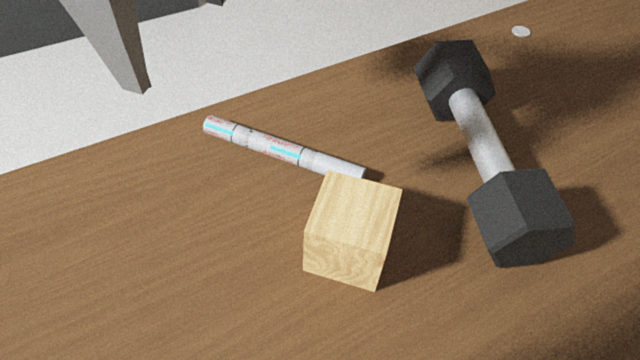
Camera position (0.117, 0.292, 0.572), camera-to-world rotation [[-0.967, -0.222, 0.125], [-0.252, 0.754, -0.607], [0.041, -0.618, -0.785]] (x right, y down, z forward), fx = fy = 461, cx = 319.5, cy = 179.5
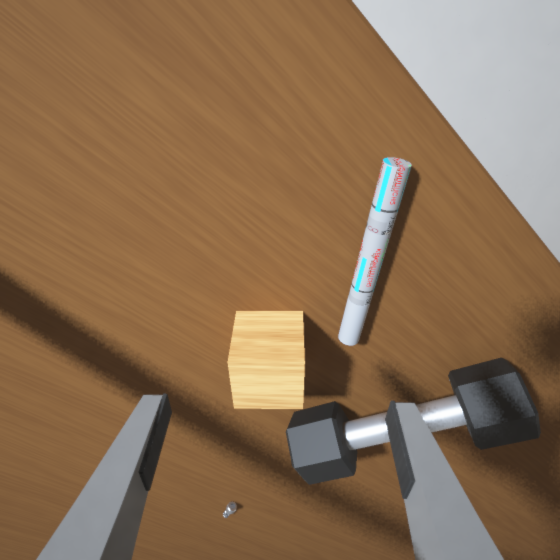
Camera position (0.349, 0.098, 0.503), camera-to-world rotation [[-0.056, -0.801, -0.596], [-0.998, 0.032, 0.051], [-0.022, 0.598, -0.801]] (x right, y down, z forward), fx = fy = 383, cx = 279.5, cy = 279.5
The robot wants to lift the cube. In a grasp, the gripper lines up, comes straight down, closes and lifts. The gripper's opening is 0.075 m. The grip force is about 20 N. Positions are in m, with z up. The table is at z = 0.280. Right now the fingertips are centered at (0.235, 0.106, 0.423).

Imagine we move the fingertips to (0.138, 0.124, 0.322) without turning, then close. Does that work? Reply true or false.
true

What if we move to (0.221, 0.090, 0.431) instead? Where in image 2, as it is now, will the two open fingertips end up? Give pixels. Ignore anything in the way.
(220, 447) and (436, 454)

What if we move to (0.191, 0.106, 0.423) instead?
(194, 468) and (375, 474)

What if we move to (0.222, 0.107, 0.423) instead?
(176, 424) and (381, 430)

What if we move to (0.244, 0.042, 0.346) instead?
(335, 253) and (491, 257)

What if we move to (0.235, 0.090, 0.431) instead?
(213, 425) and (445, 432)

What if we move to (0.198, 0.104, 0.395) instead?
(208, 399) and (370, 404)

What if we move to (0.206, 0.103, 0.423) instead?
(195, 448) and (387, 454)
